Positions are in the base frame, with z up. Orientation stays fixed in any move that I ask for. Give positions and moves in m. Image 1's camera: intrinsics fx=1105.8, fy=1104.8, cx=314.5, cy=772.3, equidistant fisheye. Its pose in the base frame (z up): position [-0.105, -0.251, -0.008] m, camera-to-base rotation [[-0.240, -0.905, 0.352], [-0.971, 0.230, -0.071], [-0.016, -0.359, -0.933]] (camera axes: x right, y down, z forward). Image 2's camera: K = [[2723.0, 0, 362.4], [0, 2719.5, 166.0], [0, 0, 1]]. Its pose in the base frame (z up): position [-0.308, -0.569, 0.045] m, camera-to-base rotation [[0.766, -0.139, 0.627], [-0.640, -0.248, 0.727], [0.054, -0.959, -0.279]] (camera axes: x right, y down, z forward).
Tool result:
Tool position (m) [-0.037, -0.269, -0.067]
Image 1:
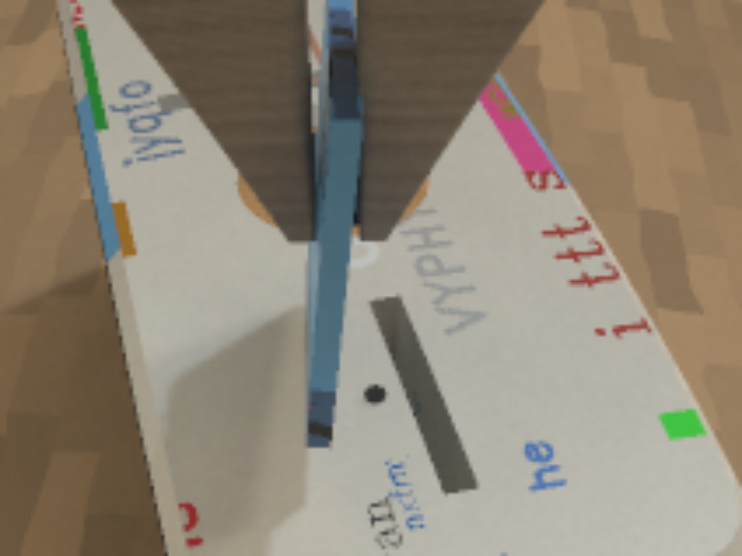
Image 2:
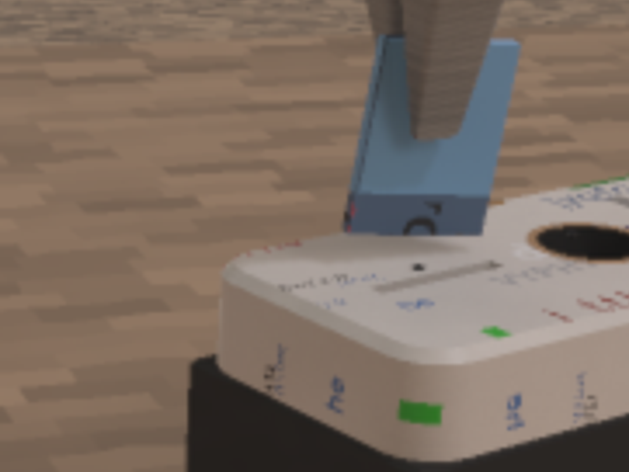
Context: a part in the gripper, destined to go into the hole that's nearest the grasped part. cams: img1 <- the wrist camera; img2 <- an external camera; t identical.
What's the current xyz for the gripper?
[-0.037, -0.269, -0.067]

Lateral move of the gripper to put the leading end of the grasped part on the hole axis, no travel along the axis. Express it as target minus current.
[-0.003, -0.009, 0.000]

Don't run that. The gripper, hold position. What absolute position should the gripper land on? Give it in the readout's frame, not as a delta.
[-0.037, -0.269, -0.067]
